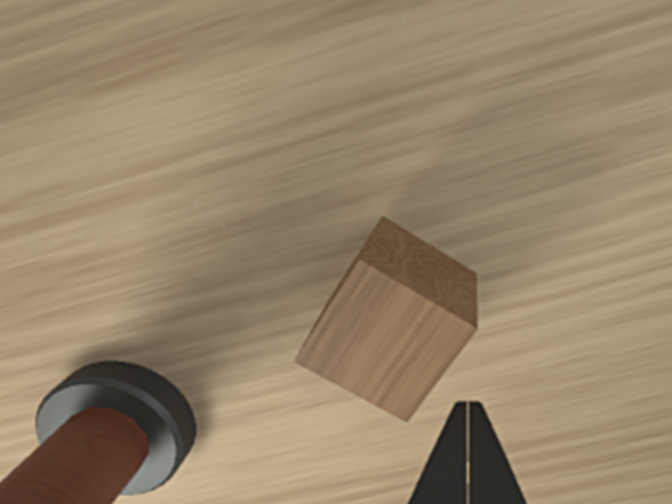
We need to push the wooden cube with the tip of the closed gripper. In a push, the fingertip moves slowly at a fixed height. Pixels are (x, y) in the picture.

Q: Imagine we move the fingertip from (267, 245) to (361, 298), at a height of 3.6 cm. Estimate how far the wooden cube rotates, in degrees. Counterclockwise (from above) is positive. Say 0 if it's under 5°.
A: 0

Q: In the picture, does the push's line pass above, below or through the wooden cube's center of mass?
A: Through it

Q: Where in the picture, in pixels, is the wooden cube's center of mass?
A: (394, 313)

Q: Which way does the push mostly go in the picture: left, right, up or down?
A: right
